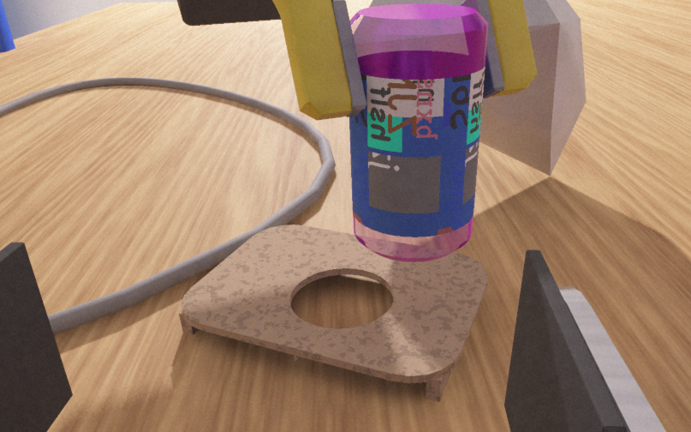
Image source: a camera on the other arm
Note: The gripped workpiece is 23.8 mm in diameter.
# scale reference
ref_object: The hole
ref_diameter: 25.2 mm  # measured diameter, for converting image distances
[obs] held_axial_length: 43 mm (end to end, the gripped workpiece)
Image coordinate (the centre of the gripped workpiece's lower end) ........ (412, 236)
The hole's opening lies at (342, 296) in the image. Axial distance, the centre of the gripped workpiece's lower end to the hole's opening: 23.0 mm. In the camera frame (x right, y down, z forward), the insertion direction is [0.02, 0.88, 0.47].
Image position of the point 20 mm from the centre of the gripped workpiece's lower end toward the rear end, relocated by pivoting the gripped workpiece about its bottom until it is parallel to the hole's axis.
(413, 142)

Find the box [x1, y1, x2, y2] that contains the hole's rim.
[290, 268, 393, 328]

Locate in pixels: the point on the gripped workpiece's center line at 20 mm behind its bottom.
(413, 142)

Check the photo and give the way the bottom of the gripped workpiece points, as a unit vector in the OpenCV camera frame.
[0.02, 0.88, 0.47]

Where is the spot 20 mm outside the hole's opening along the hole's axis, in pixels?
(338, 222)

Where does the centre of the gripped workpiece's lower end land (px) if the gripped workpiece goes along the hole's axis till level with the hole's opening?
(410, 327)

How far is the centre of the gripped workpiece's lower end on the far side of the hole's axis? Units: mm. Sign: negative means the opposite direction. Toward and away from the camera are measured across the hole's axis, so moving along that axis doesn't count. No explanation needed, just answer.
-12.5

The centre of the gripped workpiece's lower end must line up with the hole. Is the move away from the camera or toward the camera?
away

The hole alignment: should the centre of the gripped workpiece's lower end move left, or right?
left

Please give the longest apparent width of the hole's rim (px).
104 px

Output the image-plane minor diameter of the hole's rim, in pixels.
60 px
